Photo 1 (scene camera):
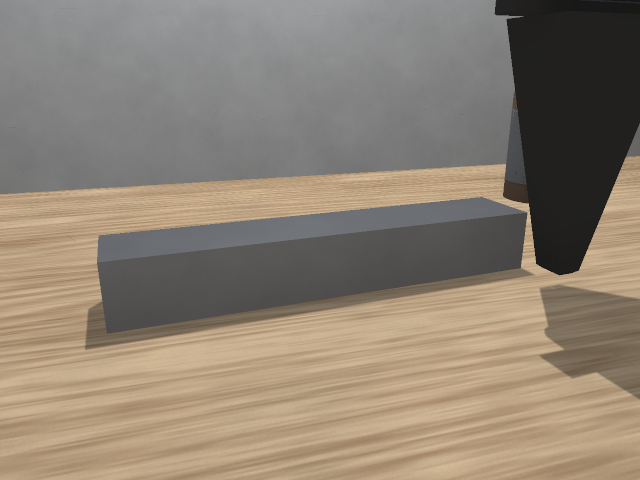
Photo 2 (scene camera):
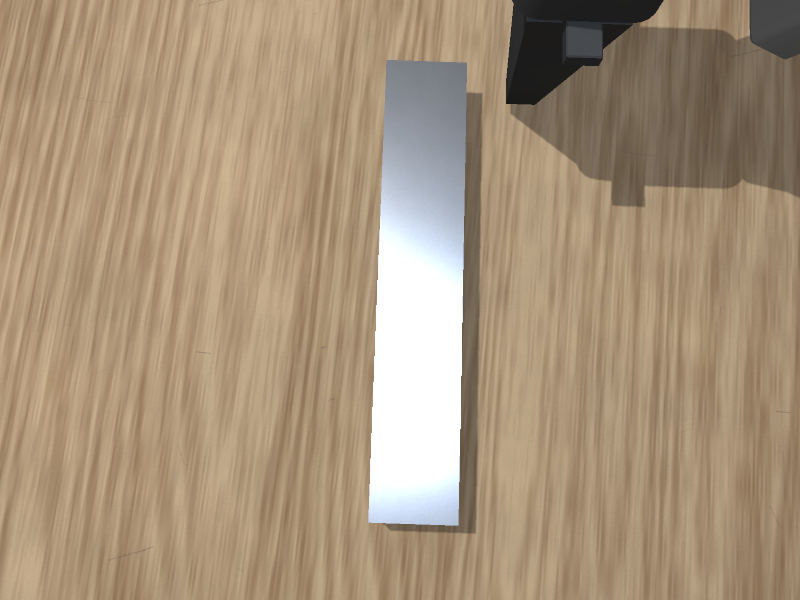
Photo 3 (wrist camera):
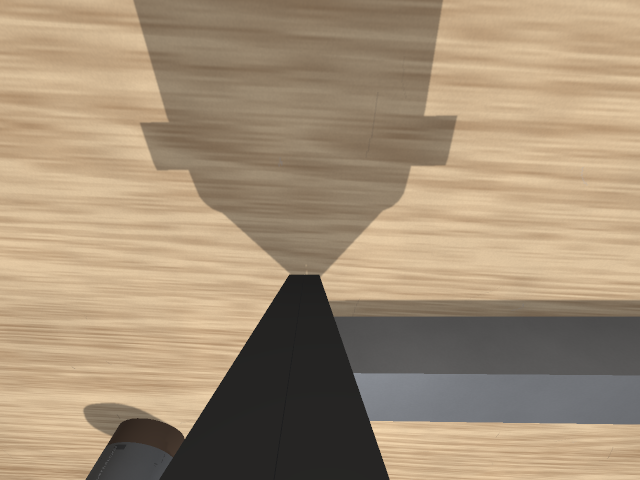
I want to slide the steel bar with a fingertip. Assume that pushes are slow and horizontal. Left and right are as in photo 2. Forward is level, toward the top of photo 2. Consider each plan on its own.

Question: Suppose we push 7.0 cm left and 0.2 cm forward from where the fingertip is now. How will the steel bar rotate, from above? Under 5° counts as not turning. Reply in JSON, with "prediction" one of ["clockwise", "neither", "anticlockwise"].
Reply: {"prediction": "anticlockwise"}

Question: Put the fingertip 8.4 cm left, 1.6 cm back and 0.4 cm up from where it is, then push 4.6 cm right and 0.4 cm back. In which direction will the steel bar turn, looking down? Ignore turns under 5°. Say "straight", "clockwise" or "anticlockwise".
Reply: clockwise

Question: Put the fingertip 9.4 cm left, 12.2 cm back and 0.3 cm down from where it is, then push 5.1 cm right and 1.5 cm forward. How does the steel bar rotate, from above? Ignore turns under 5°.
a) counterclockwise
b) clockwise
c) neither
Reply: a

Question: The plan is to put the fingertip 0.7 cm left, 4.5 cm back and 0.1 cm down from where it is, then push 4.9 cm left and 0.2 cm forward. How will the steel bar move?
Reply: It slides, and turns counterclockwise by about 15° (seen from above).

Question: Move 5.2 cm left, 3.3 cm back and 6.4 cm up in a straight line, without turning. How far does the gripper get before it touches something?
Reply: All the way

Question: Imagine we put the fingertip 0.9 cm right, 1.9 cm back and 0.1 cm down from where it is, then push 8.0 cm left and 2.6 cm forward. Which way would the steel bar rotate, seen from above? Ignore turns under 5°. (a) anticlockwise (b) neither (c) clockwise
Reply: a

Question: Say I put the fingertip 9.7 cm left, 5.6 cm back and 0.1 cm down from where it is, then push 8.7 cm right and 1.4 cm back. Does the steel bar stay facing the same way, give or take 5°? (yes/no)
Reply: no

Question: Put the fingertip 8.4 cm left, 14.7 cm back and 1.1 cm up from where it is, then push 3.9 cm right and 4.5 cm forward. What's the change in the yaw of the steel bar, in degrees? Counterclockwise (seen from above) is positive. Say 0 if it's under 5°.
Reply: 12

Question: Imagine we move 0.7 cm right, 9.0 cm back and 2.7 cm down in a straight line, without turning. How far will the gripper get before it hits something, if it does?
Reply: About 3.4 cm
